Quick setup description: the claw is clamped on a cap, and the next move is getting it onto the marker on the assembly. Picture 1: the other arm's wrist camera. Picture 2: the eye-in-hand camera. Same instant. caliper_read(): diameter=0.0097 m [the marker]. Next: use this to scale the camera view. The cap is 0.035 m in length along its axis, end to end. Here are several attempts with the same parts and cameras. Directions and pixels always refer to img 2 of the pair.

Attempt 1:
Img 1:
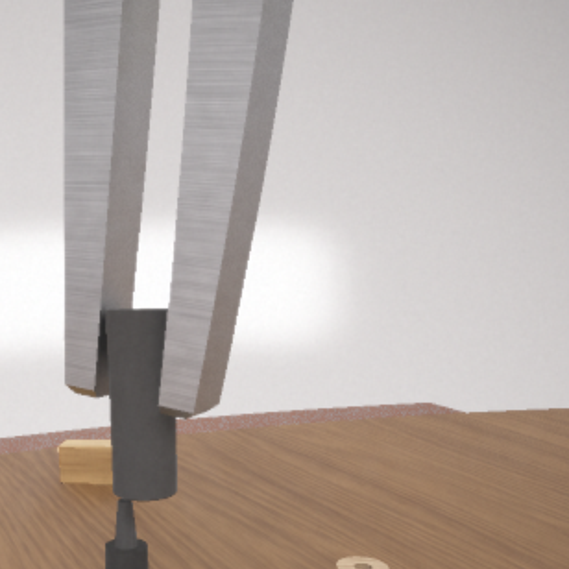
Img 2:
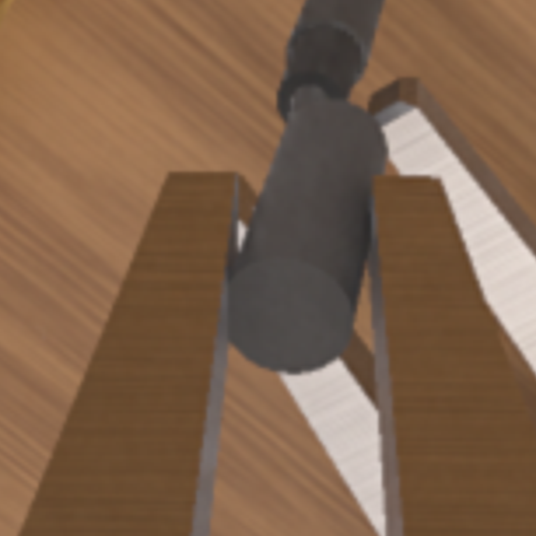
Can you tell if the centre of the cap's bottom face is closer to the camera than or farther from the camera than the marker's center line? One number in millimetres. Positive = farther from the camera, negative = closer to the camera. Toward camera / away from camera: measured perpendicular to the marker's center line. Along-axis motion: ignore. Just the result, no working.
-1.3
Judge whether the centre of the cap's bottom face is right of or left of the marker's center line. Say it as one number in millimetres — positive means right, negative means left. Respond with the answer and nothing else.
4.4
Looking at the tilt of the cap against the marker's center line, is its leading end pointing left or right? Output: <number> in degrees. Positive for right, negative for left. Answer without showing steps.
0
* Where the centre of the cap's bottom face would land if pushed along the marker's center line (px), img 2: [337, 138]

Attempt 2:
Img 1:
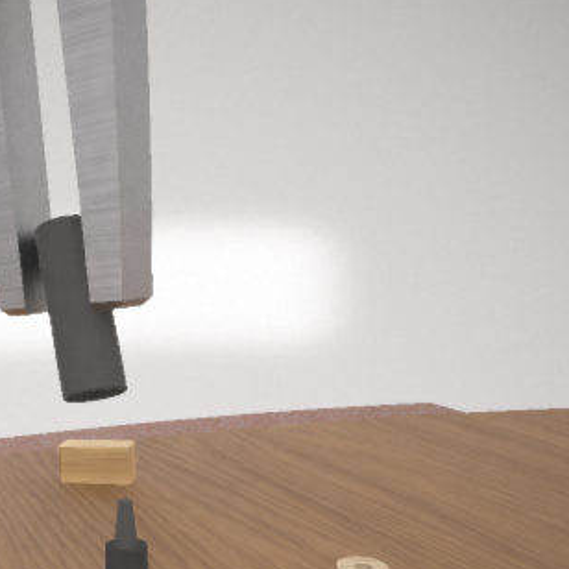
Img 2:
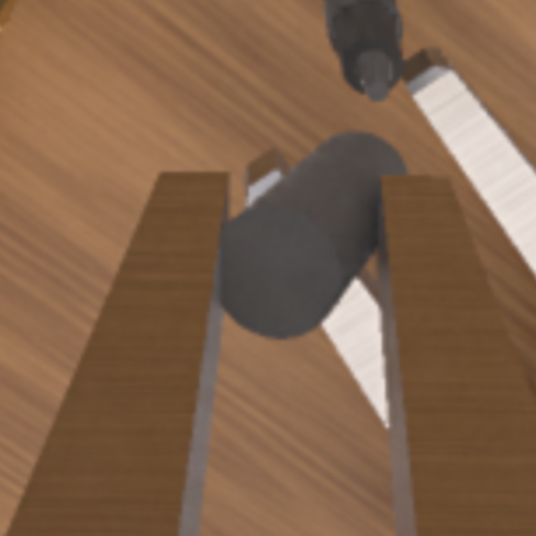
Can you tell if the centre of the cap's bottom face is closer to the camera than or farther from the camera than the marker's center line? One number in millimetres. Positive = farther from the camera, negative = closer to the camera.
2.2
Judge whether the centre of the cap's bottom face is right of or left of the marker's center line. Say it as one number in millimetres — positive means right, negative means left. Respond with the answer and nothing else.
-4.5
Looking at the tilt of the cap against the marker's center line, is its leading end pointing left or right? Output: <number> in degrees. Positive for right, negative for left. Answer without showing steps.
14
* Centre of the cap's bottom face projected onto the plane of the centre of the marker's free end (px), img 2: [347, 112]
